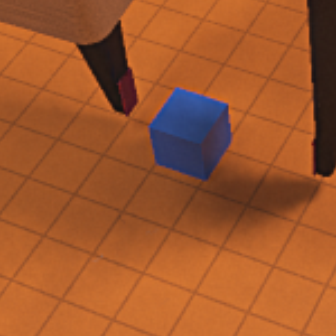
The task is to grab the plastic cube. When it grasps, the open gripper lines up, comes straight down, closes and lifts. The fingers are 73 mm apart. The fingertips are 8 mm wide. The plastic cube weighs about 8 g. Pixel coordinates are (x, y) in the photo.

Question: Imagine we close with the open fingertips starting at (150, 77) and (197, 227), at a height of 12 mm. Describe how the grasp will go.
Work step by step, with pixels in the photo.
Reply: Way in: clear.
The fingers overlap it by 8 mm from their tips.
They meet a corner or a slope.
That's too steep for friction to hold.
Answer: It slips out as the fingers close.
